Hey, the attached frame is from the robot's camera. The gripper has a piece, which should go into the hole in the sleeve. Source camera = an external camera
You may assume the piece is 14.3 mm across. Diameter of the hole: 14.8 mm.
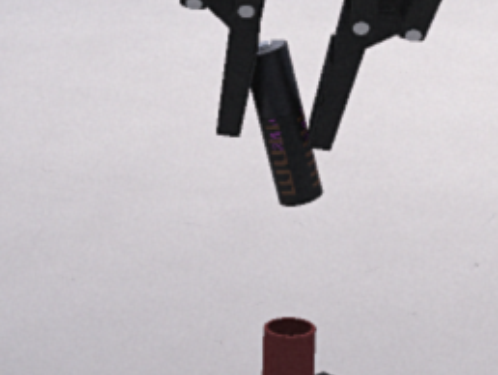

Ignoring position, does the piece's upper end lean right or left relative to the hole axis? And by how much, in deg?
15° left

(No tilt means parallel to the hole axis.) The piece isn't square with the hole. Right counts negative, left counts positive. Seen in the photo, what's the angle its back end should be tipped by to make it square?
-15°

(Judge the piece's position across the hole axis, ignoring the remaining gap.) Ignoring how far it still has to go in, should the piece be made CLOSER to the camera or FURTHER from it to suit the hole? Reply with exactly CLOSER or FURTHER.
FURTHER

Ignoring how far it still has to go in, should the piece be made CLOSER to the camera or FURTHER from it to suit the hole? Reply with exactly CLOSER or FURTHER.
FURTHER

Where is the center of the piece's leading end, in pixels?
(301, 198)

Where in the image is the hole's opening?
(289, 326)

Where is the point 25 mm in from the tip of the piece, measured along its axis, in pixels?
(283, 124)

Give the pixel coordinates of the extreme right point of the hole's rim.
(312, 327)

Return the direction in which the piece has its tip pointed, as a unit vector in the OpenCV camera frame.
[0.28, 0.86, 0.43]

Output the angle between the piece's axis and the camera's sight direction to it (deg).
71

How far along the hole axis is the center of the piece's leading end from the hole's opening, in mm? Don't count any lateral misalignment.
45 mm

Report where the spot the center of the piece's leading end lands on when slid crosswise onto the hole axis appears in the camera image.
(294, 195)

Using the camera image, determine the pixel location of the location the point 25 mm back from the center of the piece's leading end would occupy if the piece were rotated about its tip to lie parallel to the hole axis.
(304, 121)

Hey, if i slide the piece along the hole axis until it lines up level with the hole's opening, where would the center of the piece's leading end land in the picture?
(296, 330)
